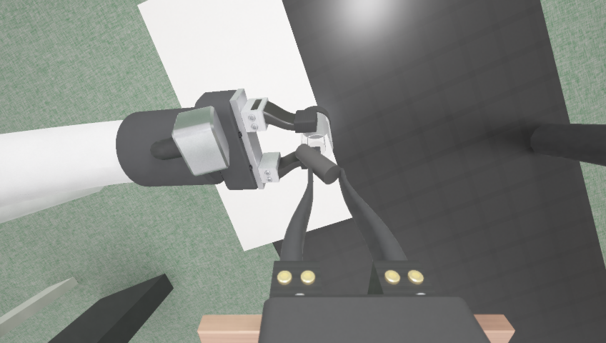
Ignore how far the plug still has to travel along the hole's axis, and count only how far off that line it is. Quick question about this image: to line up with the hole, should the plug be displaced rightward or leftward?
It should be displaced rightward.
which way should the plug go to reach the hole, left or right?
right
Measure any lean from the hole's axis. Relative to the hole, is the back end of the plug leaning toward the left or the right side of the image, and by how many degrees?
Toward the right side, 35 degrees
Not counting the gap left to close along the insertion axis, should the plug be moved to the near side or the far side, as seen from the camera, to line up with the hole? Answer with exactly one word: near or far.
far
